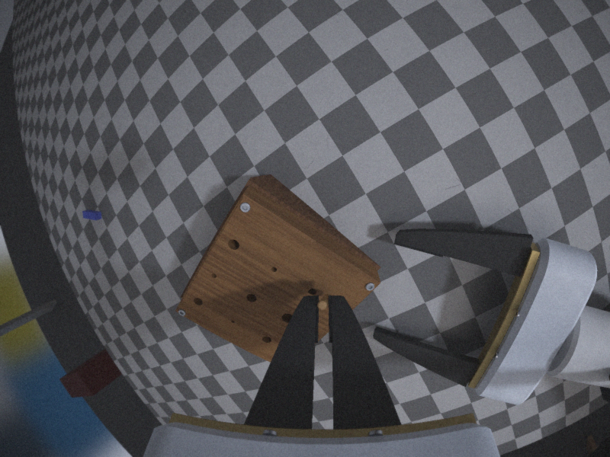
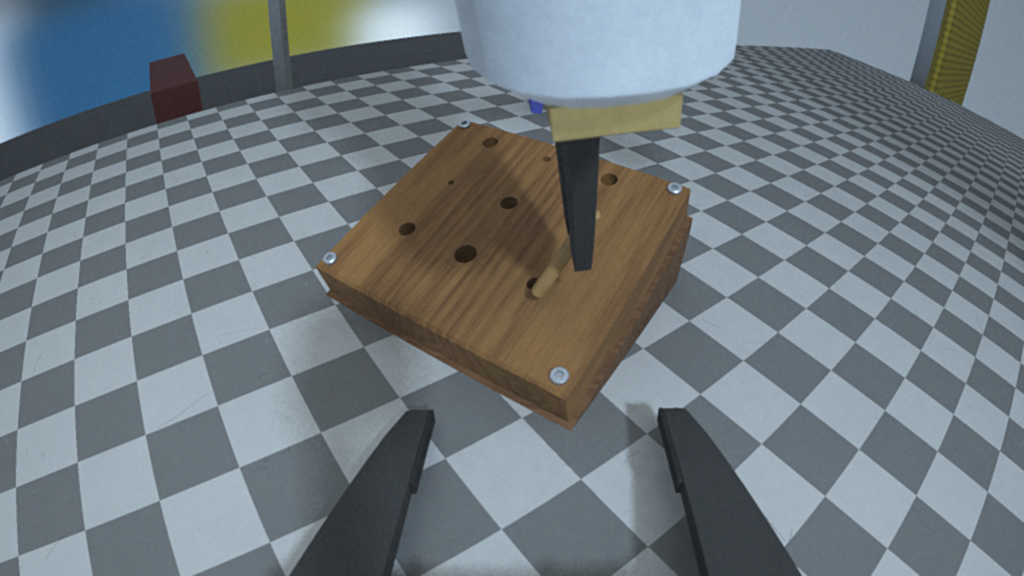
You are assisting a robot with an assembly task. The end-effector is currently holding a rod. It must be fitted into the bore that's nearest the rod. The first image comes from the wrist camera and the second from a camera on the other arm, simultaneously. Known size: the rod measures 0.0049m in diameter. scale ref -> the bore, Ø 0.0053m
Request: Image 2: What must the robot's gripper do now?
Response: Tilt the rod's tail end 33° to the left and 5° nearer to the camera, pivoting on its leading end. Move the rod 0.8 mm to the left and 10.1 mm further from the camera. Then guide it straight in.
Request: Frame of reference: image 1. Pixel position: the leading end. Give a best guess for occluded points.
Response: (327, 297)
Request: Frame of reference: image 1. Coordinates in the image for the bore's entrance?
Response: (312, 292)
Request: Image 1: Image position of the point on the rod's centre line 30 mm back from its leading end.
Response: (323, 303)
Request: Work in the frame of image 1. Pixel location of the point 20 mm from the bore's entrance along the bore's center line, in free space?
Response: (311, 311)
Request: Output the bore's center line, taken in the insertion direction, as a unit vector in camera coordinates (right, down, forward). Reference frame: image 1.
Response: [0.05, -0.43, 0.90]
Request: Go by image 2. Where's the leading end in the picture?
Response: (537, 293)
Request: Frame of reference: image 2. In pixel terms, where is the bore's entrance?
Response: (533, 283)
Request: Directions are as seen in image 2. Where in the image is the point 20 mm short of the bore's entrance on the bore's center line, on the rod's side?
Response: (527, 246)
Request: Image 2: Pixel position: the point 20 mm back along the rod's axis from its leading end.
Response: (565, 252)
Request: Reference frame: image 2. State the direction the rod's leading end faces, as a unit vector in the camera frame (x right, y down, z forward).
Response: [-0.41, 0.64, 0.64]
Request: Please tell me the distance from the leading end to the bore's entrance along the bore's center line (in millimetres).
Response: 7.2 mm
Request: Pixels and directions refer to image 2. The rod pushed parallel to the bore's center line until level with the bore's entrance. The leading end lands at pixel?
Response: (539, 305)
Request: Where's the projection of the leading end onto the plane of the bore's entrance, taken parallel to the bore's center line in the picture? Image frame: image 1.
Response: (327, 290)
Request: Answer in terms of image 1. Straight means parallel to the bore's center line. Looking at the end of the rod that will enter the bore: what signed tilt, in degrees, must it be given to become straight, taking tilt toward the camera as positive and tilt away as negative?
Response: 33°
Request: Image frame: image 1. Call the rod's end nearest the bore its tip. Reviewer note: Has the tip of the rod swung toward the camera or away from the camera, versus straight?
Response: The tip has swung 33° away from the camera.
